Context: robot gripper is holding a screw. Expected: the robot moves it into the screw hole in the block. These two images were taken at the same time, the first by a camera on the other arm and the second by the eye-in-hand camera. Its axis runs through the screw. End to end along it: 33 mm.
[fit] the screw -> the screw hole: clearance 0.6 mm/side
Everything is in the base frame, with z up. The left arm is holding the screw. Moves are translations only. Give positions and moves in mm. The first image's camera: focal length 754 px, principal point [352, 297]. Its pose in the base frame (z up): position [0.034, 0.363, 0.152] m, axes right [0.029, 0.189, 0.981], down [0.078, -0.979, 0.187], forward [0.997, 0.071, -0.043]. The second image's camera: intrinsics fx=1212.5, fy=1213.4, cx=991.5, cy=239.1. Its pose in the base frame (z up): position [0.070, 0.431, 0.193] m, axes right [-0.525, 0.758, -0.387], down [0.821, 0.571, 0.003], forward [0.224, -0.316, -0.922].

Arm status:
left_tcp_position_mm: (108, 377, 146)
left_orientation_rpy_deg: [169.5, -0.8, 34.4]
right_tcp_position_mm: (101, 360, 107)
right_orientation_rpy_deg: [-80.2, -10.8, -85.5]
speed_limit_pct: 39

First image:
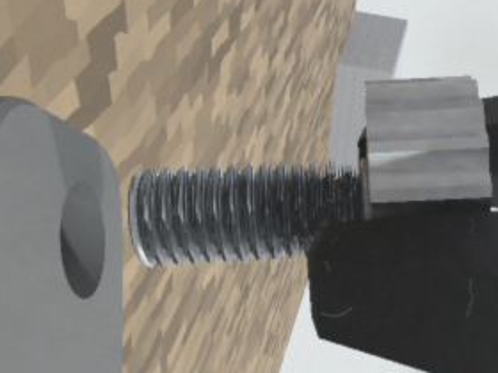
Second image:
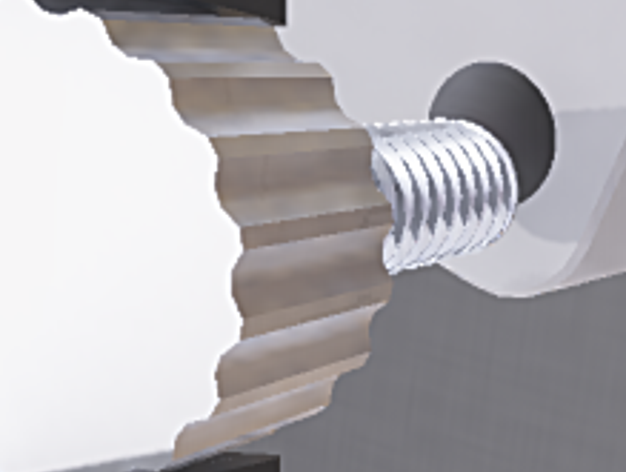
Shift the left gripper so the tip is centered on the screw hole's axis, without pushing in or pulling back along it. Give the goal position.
(105, 374, 146)
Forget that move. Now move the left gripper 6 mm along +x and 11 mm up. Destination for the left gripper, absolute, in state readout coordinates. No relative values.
(114, 377, 157)
